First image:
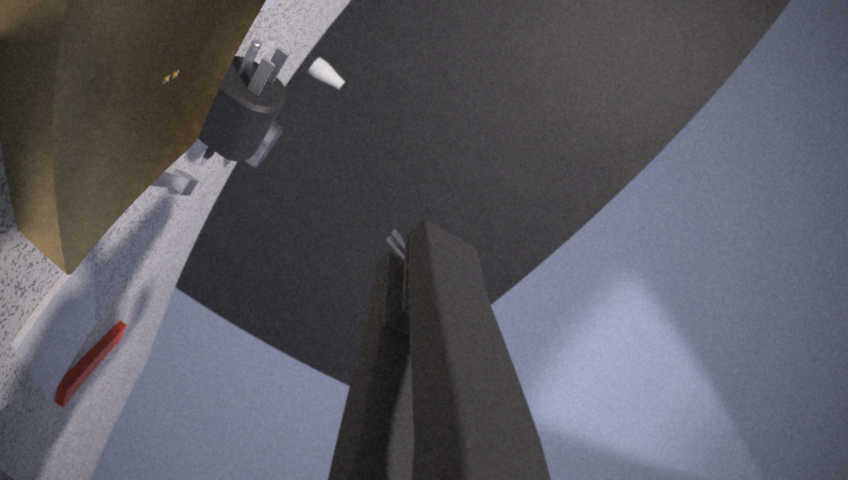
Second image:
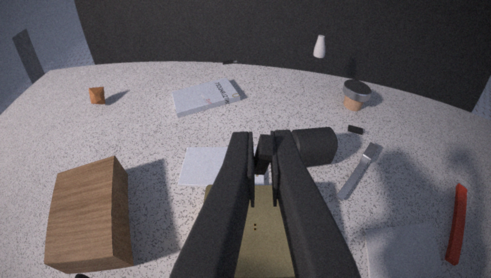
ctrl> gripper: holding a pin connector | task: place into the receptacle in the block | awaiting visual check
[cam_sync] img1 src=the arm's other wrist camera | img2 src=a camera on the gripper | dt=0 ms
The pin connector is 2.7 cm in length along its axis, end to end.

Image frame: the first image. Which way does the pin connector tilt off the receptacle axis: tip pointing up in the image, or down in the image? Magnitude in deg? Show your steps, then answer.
Tip at (390, 234)
10 mm back along its center line: (415, 263)
If it were straight, that would be at (420, 255)
The difference has a component of 9.3 px down in the image
At about 3.8 px/mm, that's 9.3 / 3.8 = 2.4 mm
Its rear end leans asin(2.4 / 10) = 14° that way, so its tip points up in the image
So: 14° up
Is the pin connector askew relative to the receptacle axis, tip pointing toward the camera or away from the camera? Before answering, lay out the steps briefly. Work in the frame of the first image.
Tip at (390, 234)
10 mm back along its center line: (415, 263)
If it were straight, that would be at (420, 255)
The difference has a component of 1.9 px toward the camera
At about 1.53 px/mm, that's 1.9 / 1.53 = 1.2 mm
Its rear end leans asin(1.2 / 10) = 7° that way, so its tip points away from the camera
So: Away
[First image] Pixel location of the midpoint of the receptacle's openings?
(171, 76)
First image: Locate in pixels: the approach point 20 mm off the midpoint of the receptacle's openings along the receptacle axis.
(230, 120)
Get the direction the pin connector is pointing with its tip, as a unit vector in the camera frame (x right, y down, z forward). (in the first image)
[-0.62, -0.75, -0.23]
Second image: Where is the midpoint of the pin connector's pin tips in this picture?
(256, 172)
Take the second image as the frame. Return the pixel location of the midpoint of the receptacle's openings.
(255, 226)
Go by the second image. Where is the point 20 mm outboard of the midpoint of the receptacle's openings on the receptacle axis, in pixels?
(255, 216)
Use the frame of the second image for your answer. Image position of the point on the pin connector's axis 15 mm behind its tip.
(261, 158)
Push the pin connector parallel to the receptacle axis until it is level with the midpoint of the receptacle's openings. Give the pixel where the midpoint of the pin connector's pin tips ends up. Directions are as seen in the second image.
(255, 226)
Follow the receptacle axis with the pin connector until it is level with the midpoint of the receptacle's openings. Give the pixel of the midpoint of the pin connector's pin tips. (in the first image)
(171, 76)
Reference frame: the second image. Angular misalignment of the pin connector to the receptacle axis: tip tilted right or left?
Left
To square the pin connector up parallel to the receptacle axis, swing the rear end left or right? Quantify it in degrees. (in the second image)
7° left
